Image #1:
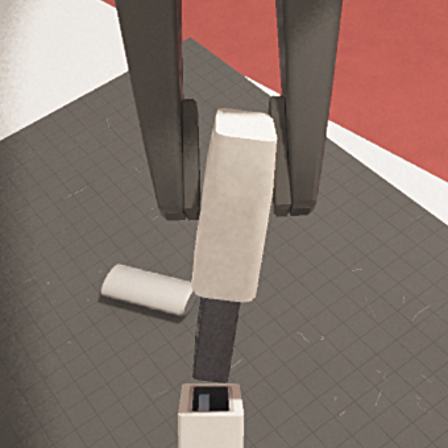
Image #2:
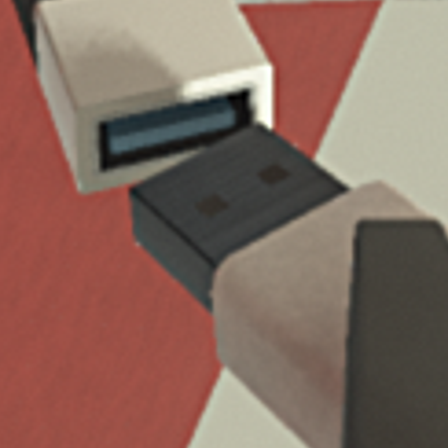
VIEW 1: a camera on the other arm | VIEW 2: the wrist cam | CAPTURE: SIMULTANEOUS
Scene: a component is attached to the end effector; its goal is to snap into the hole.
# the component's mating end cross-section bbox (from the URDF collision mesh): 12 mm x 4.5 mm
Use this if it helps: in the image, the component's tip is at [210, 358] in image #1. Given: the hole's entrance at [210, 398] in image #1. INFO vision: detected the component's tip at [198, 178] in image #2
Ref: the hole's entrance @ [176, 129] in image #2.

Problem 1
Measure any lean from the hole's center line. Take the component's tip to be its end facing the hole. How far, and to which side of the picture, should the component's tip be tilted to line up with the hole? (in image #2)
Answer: 19° to the right
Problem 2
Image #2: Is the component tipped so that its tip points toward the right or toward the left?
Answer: Its tip points toward the left.
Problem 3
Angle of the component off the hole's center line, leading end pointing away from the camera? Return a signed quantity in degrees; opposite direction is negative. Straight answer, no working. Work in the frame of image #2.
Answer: 2
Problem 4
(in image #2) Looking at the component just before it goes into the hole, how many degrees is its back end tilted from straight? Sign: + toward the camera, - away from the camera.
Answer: +2°
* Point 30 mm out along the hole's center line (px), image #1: [210, 170]
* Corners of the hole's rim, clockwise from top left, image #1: [193, 386], [227, 386], [229, 411], [191, 411]
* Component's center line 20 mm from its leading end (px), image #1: [231, 216]
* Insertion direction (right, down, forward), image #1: [0.00, 1.00, 0.03]
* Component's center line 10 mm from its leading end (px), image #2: [283, 250]
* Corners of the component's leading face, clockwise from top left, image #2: [126, 185], [261, 118], [266, 171], [131, 241]
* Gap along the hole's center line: 5.4 mm
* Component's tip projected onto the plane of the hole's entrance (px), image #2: [176, 129]
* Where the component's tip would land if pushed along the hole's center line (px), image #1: [210, 398]
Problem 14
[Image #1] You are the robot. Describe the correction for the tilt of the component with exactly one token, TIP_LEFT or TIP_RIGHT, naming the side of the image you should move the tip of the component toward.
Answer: TIP_RIGHT
